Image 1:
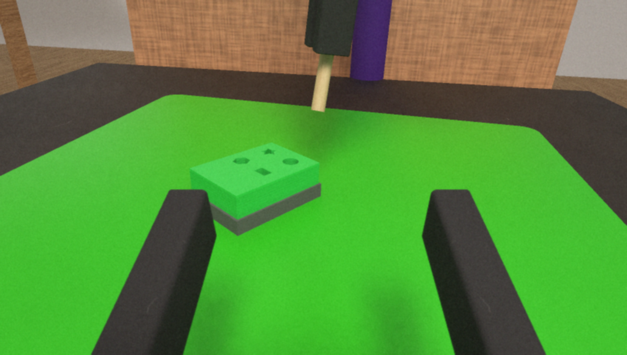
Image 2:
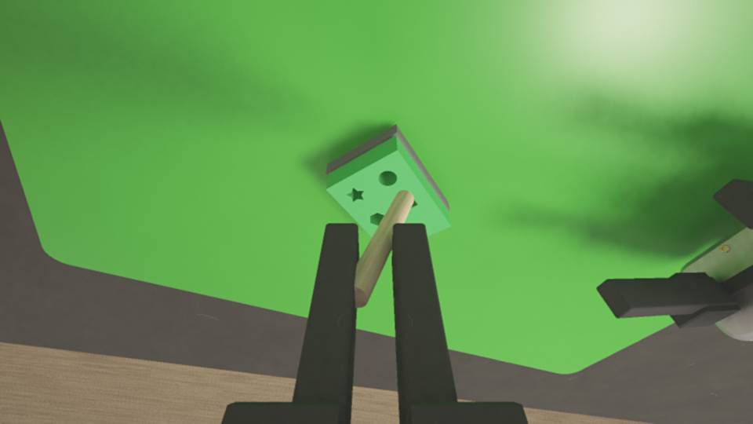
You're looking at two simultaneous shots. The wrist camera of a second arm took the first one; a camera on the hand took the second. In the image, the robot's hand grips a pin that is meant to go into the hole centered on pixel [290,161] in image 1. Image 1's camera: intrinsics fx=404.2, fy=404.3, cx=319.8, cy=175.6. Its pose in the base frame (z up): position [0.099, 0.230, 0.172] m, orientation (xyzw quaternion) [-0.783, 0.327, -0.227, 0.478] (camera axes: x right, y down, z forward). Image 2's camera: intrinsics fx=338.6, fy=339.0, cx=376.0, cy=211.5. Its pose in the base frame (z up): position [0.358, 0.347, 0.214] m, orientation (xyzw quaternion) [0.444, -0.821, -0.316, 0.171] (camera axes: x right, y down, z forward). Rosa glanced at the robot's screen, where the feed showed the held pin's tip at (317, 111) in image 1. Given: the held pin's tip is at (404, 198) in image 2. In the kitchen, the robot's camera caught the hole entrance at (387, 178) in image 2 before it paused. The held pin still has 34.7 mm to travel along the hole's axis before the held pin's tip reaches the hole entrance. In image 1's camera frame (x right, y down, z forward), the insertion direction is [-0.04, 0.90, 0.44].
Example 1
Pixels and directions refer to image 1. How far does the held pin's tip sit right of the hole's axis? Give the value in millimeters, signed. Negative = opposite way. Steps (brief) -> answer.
Tip at (317, 111), hole at (290, 161)
Gap along the axis ≈ 34.7 mm
Pushed straight in, it lands at (315, 164)
Its miss has a component of 25.0 px right
Scale that way ≈ 1.57 px/mm
Offset = 25.0 / 1.57 = 15.9 mm
So: 15.9
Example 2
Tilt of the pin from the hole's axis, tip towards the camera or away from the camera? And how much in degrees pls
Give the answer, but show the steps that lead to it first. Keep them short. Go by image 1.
If it were straight, the pin would be seen about 73° from end-on
It's seen about 93° from end-on
Its back end leans 93 - 73 = 20° away from the camera, so its tip points towards the camera
So: towards, 20 degrees
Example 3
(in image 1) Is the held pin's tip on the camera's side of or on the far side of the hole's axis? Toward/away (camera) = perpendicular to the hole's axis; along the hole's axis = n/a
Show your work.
Image 1: tip at (317, 111), hole at (290, 161)
Image 2: tip at (404, 198), hole at (387, 178)
Let g be the gap along the axis, d the offset away from image 1's camera, and s the offset to the right in image 1
s ≈ 15.9 mm
In image 1 it looks 30.3 mm out along the axis: 0.91 g + 0.41 d - 0.01 s = 30.3
In image 2 it looks 7.1 mm across the axis (right is positive): -0.96 d + 0.27 s = 7.1
Solving: g = 34.8 mm, d = -2.9 mm
So: camera's side
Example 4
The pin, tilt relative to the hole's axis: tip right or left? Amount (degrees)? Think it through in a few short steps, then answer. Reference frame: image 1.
Tip at (317, 111)
30 mm back along its center line: (326, 60)
If it were straight, that would be at (319, 59)
The difference has a component of 6.9 px right
At about 1.73 px/mm, that's 6.9 / 1.73 = 4.0 mm
Its back end leans asin(4.0 / 30) = 8° that way, so its tip points left
So: left, 8 degrees
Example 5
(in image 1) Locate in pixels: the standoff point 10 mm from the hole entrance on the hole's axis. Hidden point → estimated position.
(290, 146)
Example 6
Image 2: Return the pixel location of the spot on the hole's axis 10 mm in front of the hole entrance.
(388, 190)
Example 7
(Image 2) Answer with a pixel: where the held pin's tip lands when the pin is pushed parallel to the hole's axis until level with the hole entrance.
(400, 155)
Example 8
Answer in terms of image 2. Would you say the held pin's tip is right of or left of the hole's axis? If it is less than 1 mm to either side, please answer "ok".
right
